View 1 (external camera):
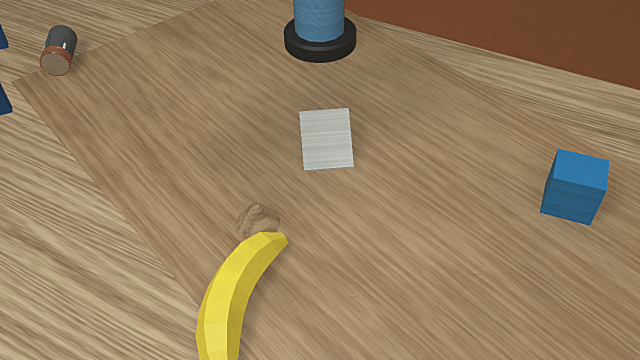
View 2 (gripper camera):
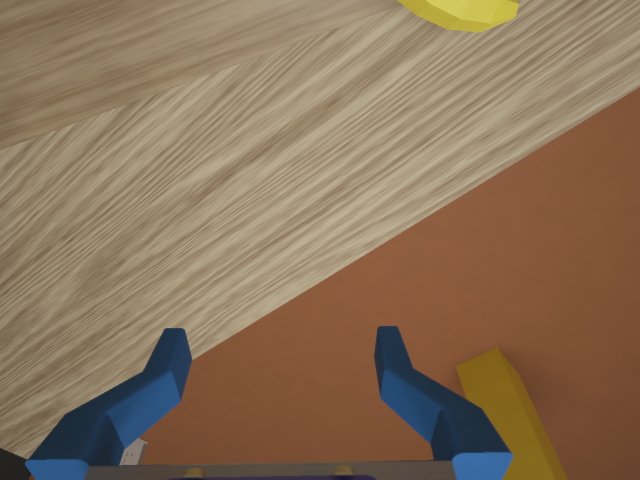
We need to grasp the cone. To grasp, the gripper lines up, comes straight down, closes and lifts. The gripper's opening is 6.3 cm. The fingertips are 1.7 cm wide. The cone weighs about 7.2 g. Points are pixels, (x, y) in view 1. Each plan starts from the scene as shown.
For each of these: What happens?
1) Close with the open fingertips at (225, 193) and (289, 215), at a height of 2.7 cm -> The fingers miss it, and close on air.
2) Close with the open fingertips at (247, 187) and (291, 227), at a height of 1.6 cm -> It slips out of the fingers as they lift.
